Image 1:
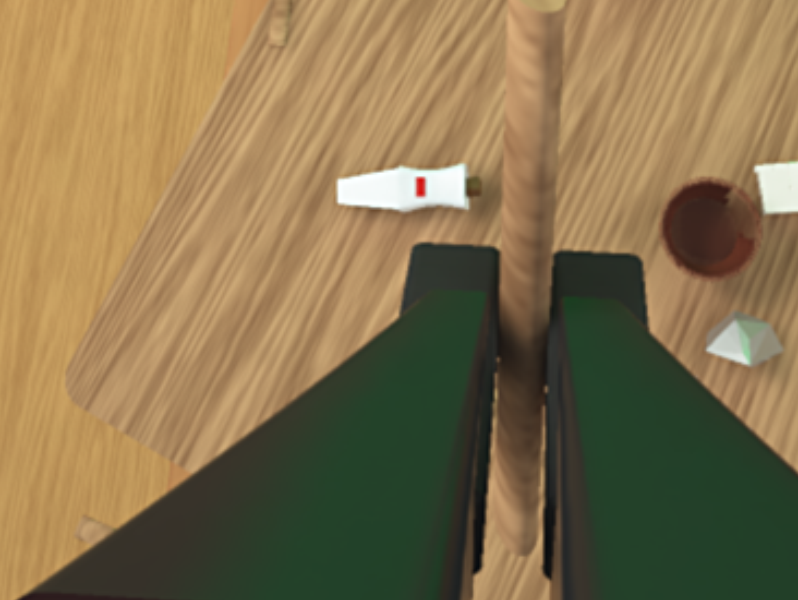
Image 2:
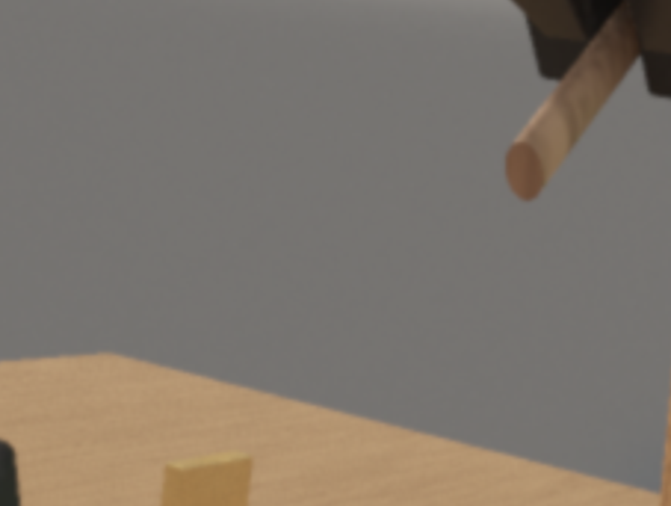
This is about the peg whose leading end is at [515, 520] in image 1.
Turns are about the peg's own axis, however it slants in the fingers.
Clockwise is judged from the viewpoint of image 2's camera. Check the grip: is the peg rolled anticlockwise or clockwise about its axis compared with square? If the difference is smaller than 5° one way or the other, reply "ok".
Clockwise

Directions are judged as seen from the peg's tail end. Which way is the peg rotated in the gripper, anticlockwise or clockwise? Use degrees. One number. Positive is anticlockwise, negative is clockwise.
+16

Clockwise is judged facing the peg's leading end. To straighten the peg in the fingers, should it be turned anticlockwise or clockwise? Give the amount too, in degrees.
16° anticlockwise

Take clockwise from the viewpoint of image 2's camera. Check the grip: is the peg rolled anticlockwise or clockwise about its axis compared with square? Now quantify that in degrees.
16° clockwise

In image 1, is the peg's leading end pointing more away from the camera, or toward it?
Away
